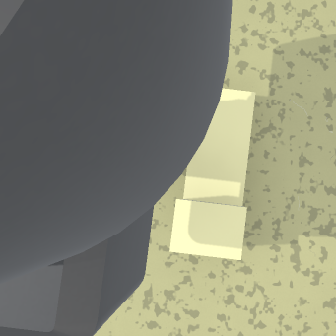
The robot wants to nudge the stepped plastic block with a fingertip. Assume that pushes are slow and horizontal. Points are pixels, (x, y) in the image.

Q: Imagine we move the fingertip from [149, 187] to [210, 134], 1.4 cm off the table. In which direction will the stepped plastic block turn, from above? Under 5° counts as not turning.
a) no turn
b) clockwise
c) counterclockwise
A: b
